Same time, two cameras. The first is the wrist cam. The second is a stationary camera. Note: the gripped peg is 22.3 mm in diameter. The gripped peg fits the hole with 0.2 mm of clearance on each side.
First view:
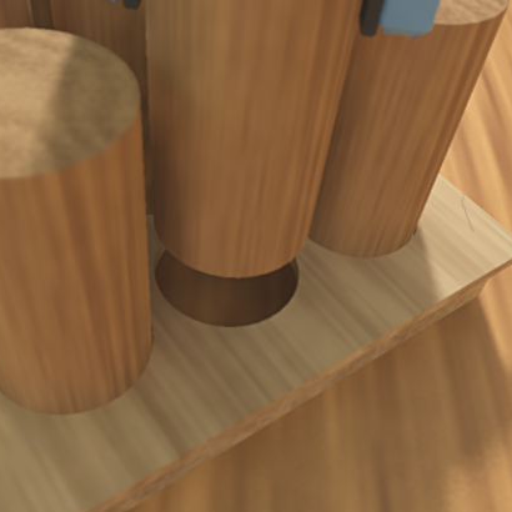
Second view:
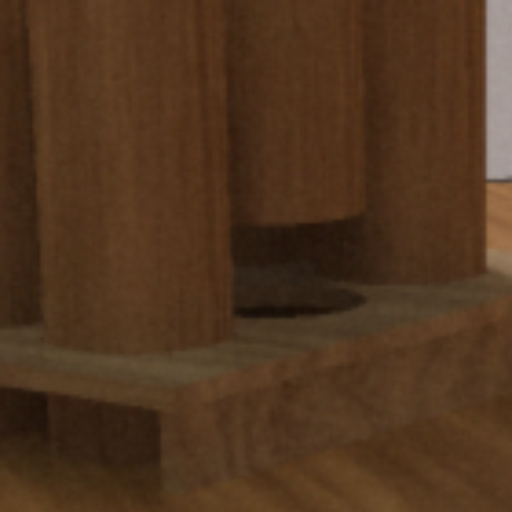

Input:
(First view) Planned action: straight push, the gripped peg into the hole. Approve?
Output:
Yes. It's lined up and straight, so guide it straight in.
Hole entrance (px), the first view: (227, 267)
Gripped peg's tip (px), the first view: (232, 217)
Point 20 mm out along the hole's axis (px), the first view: (236, 169)
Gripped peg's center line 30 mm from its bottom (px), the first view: (250, 18)
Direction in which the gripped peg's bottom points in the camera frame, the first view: [-0.09, 0.61, 0.79]
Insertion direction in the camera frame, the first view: [-0.10, 0.61, 0.79]
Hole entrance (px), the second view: (277, 301)
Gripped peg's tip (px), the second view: (274, 210)
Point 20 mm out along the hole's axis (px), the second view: (272, 137)
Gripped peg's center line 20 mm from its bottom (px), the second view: (270, 43)
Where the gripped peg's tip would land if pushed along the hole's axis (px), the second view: (277, 301)
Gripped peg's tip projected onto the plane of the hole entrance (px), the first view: (227, 267)
